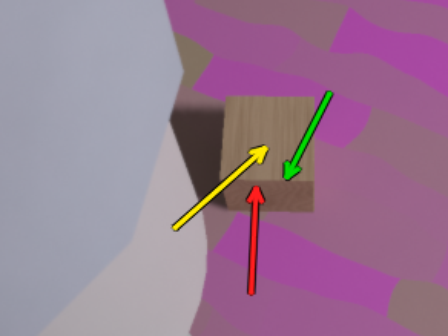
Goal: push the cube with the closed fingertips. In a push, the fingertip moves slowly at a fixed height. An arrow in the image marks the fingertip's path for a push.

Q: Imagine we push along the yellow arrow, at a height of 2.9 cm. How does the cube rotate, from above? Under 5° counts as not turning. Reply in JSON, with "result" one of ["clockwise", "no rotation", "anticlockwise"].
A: {"result": "no rotation"}
